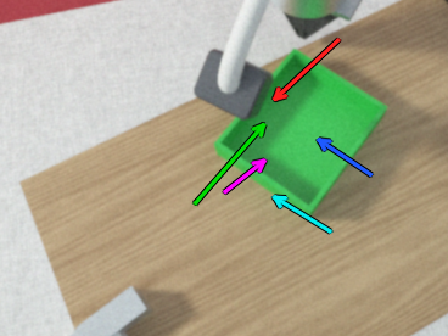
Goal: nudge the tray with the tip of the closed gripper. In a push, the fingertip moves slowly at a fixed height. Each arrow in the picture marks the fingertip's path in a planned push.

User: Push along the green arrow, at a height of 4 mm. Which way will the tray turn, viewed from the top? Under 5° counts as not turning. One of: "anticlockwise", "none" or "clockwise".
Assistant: clockwise
